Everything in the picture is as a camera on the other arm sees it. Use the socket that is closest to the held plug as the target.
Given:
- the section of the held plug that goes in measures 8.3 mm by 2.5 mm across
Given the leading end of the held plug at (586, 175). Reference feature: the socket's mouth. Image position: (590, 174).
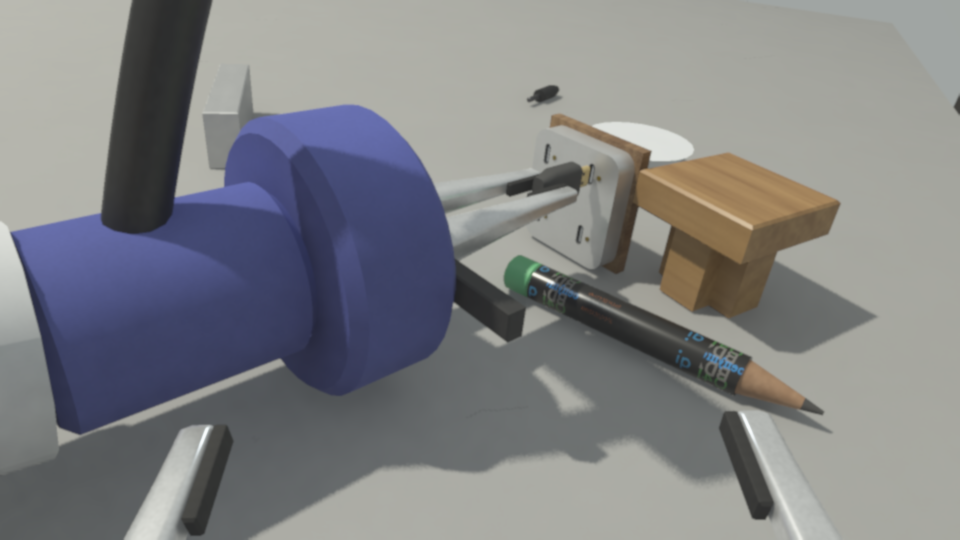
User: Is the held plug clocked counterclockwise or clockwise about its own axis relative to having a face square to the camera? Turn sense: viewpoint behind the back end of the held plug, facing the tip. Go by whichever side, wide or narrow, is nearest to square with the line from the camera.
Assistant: Clockwise
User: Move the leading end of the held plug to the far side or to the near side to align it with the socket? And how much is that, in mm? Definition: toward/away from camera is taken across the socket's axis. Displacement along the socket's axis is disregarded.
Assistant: 0 mm
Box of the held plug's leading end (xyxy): [582, 165, 590, 186]
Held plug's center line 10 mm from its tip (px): (568, 181)
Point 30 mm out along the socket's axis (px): (534, 191)
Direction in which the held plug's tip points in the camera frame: [0.76, -0.28, 0.59]
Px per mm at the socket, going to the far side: 2.0
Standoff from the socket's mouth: 2 mm
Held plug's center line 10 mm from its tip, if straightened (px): (568, 181)
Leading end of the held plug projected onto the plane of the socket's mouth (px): (590, 174)
